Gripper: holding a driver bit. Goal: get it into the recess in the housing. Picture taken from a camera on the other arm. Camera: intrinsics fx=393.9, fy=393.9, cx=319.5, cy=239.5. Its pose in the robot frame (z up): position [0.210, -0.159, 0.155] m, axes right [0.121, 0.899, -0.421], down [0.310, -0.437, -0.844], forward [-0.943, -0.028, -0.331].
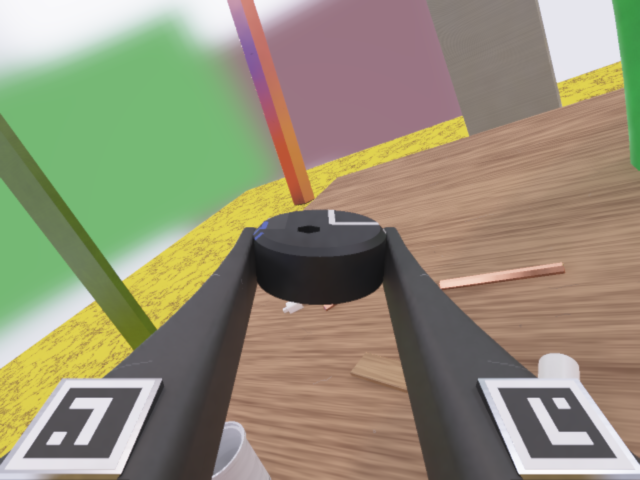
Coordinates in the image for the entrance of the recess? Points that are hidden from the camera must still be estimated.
(308, 229)
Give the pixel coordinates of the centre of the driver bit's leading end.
(304, 201)
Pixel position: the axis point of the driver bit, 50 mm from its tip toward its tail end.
(244, 15)
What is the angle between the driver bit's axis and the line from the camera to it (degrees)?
75 degrees
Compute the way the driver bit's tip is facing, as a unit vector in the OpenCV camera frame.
[0.28, 0.89, 0.36]
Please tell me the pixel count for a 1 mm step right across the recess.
3.3
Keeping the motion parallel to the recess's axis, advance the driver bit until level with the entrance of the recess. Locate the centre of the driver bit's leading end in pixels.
(304, 229)
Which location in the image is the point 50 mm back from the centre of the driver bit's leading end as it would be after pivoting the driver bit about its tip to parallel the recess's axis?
(301, 7)
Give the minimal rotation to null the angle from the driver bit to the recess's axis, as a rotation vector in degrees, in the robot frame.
[-16, 0, 0]
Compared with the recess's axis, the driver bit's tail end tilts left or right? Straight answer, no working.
left
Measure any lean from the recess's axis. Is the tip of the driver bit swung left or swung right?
It's swung right.
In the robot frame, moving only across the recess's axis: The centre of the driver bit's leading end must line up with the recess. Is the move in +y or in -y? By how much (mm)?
+y, 1.1 mm
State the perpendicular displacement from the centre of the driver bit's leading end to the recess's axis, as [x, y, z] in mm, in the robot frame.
[0.2, 1.1, -0.5]
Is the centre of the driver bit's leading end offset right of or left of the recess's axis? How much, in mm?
left, 1.3 mm
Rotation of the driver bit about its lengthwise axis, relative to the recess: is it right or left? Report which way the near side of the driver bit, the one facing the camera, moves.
right
